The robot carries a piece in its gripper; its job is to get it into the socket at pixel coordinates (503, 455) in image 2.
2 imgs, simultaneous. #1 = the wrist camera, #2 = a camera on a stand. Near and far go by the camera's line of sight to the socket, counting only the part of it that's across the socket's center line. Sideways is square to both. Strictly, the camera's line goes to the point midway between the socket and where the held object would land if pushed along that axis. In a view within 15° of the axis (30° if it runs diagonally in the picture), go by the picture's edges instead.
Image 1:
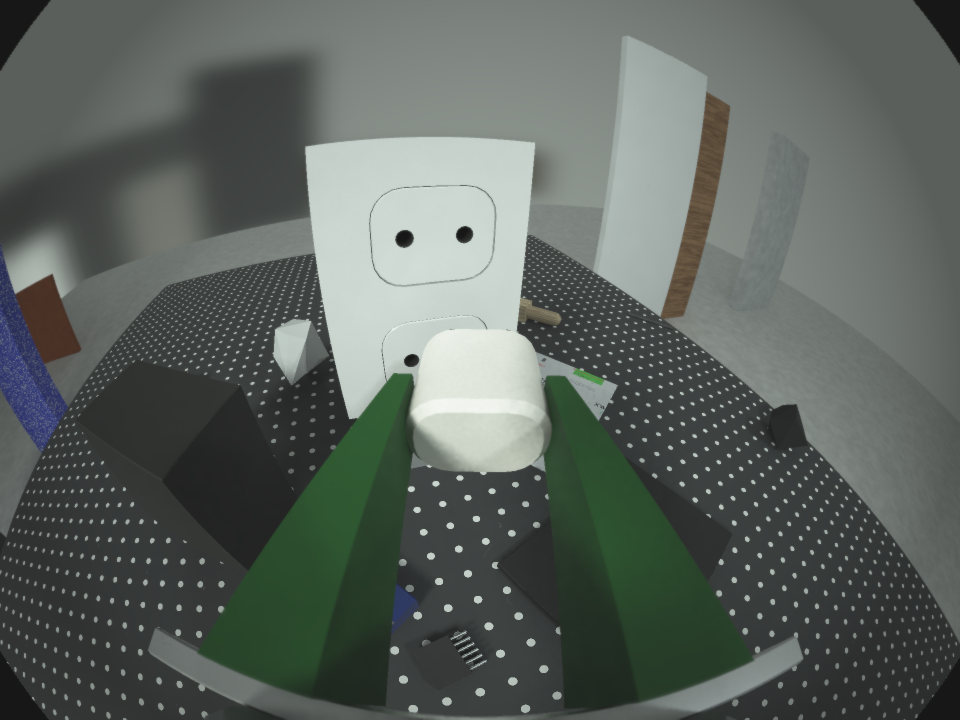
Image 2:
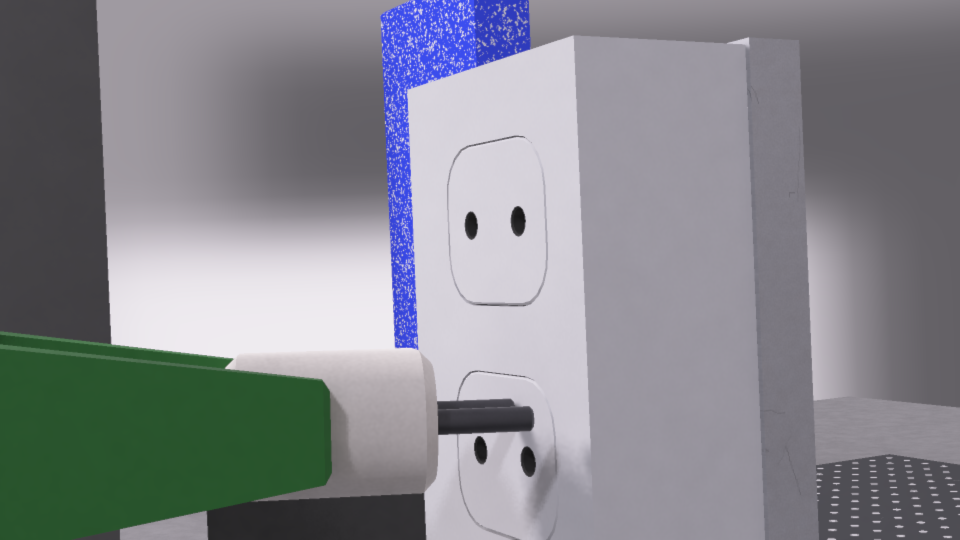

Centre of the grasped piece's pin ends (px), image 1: x=480, y=333
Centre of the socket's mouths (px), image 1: x=436, y=356
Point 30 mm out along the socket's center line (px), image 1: x=459, y=410
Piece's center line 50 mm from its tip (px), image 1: x=478, y=436
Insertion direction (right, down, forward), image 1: [-0.33, -0.56, 0.76]
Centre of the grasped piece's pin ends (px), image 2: x=522, y=414
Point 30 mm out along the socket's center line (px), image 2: x=359, y=473
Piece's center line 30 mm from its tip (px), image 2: x=357, y=420
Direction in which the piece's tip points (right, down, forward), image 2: [0.99, -0.02, 0.15]
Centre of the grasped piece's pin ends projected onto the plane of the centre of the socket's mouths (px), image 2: x=541, y=412
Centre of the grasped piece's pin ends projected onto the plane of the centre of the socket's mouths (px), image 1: x=476, y=328

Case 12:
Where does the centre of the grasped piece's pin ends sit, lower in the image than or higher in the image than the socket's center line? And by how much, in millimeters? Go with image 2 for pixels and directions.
Higher, 7.3 mm

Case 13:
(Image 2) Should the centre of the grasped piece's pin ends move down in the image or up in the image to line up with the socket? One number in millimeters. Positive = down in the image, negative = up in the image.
7.3

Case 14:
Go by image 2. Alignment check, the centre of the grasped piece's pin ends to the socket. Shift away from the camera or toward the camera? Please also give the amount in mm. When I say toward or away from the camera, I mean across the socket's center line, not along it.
Away, 16.4 mm

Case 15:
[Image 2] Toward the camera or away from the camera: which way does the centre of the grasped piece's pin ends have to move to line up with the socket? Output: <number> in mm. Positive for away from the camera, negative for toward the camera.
16.4

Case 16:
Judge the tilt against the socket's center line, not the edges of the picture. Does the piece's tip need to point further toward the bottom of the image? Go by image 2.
No

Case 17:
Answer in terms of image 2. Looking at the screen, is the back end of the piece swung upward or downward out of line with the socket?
upward

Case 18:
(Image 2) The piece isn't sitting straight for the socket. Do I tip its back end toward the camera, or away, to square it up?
Toward

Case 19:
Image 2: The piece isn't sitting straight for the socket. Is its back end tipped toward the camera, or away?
Away

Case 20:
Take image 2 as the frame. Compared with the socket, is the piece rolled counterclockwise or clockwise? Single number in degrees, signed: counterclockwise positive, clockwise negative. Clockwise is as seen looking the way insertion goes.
2

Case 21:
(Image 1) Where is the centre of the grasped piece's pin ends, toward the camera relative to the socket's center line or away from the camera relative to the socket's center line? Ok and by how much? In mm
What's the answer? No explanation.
Toward, 2.9 mm

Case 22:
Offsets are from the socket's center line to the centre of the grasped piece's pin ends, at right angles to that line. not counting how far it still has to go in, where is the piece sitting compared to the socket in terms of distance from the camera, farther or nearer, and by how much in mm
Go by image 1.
nearer, 2.9 mm
